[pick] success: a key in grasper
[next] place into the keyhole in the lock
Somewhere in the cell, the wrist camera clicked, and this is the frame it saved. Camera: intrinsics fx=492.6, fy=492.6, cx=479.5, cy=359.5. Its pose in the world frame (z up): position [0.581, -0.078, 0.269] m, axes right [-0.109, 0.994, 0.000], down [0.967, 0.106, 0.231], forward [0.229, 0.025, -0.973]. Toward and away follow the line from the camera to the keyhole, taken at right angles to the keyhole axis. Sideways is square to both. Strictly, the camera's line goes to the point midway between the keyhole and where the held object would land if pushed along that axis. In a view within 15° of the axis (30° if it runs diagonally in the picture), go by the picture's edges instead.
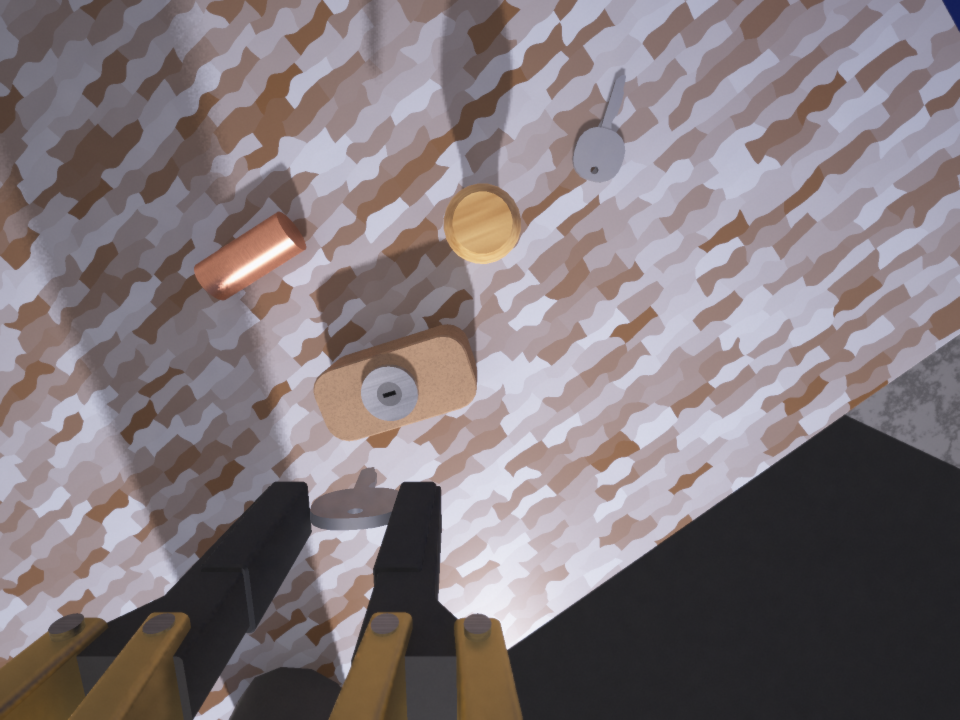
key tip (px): [371, 470]
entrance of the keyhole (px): [389, 394]
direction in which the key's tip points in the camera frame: [-0.12, -0.05, 0.99]
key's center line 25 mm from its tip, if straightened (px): [354, 506]
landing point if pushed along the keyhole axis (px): [401, 406]
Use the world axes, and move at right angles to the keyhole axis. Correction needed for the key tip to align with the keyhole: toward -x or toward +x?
-x
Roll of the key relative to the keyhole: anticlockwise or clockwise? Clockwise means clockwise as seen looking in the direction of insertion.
clockwise
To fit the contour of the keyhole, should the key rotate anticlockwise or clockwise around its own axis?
anticlockwise
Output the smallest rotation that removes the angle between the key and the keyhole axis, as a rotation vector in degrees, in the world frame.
[6, 11, 0]
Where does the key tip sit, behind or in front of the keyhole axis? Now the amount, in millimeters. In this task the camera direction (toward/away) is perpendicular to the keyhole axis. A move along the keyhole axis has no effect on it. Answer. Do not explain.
2.8 mm behind
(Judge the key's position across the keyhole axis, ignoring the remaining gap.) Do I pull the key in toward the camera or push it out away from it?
Pull it in toward the camera, 2.8 mm.
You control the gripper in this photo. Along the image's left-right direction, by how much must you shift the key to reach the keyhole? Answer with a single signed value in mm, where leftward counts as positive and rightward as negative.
+8.3 mm
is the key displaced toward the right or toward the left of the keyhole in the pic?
toward the right
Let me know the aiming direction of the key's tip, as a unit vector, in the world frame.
[0.19, -0.10, -0.98]
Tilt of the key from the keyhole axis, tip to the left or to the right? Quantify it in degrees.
1 degree left
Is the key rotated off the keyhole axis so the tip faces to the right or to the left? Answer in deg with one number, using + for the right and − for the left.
-1
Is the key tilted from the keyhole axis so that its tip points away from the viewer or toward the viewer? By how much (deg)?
13 degrees away
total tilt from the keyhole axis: 13 degrees
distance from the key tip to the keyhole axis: 8.7 mm
